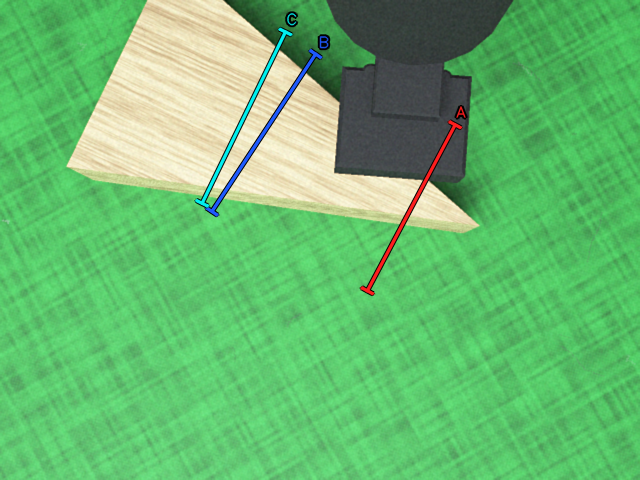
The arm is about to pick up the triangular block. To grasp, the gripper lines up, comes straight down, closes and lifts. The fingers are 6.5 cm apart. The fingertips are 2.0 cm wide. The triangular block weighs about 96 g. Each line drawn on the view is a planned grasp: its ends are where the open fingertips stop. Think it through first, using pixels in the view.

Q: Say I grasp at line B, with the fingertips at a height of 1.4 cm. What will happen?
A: Open fingertips: (211, 211) and (315, 54)
Way in: clear.
The fingers overlap it by 1.9 cm from their tips.
Width at the pads: 5.1 cm
Once gripped, the pads press on it about 15° from head-on.
Weight: about 96 g
Center of mass: (242, 124), 0.7 cm horizontally from the middle of where it's gripped
The pads can hold that.
Answer: It's held firmly, and lifts cleanly.
